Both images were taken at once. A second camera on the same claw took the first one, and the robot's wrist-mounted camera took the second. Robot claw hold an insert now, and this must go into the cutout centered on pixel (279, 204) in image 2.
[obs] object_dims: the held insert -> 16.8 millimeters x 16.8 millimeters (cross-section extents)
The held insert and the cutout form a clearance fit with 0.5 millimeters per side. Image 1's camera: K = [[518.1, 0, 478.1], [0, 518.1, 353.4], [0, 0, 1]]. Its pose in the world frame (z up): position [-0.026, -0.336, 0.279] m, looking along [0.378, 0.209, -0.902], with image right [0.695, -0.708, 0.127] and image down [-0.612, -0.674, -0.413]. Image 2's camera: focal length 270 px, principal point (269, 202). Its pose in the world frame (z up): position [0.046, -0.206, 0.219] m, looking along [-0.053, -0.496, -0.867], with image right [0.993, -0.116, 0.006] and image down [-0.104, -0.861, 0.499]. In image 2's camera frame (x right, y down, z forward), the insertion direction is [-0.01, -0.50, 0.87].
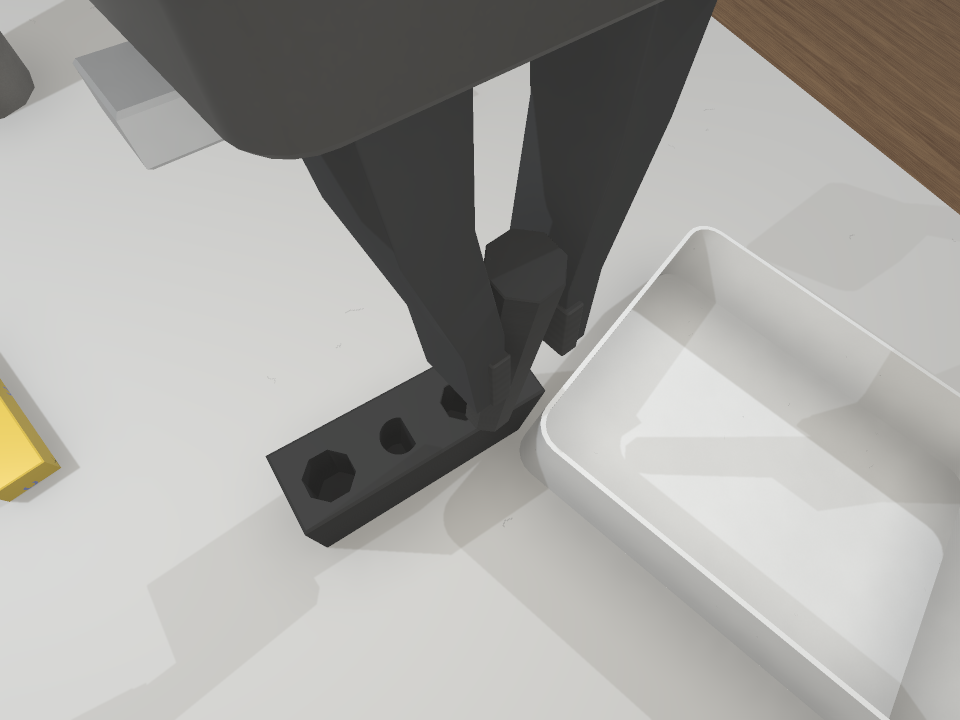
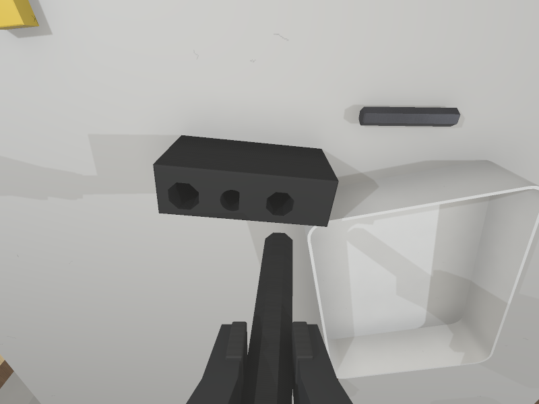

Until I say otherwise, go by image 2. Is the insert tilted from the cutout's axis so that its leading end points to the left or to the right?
Right
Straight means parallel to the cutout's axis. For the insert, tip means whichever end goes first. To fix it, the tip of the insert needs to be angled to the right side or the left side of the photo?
It needs to be angled to the left side.
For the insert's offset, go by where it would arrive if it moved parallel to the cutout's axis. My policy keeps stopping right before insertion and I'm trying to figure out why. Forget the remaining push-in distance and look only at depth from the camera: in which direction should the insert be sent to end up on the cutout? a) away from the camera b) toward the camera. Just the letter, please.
b
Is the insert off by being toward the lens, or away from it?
Away from the lens, 14 mm.
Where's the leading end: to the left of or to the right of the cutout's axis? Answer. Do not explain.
Left
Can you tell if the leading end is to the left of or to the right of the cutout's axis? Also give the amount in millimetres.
Left, 2 mm
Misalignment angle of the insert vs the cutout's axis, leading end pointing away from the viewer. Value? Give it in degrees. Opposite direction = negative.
+1
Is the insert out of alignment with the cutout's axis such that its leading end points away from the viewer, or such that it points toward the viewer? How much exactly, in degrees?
Away, 1°
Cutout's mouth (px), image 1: (462, 399)
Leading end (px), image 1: (487, 409)
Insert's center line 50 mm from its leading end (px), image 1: (499, 364)
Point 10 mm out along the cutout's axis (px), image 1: (464, 391)
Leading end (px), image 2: (278, 243)
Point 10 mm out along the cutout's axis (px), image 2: (280, 212)
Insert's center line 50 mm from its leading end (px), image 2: (273, 311)
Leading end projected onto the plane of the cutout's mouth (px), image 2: (277, 222)
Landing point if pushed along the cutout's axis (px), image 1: (480, 426)
